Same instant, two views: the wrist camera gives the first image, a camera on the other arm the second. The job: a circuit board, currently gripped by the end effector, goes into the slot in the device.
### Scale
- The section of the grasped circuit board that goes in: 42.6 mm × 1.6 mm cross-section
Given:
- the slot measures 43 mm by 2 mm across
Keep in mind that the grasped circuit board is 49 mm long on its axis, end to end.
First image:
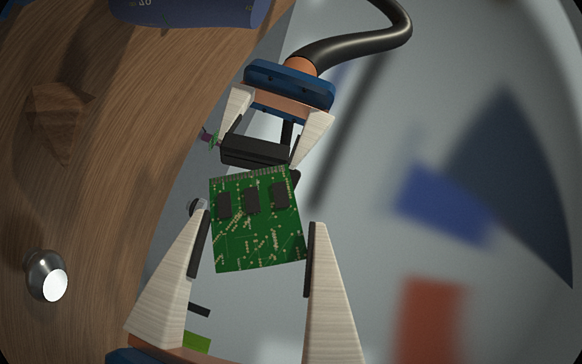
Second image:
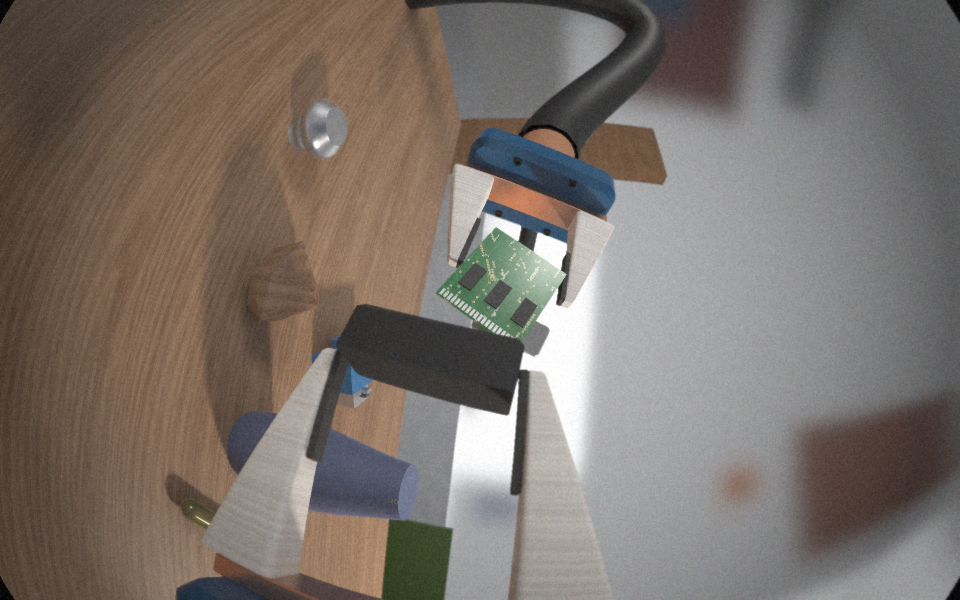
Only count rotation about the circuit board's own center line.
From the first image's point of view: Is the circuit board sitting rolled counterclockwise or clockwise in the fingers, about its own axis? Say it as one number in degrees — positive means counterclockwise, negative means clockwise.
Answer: -1
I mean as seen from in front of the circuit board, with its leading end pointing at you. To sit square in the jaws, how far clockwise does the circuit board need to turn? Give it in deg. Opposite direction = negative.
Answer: 1
